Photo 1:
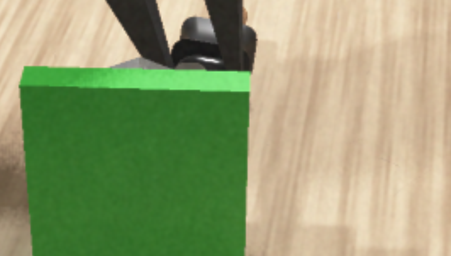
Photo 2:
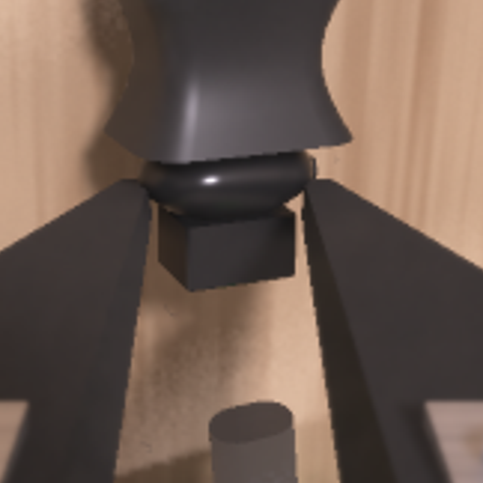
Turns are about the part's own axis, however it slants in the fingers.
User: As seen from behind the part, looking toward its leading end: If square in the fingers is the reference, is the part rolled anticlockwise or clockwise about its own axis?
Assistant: Anticlockwise
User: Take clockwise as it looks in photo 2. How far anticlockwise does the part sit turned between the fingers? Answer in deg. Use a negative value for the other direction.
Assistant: 22
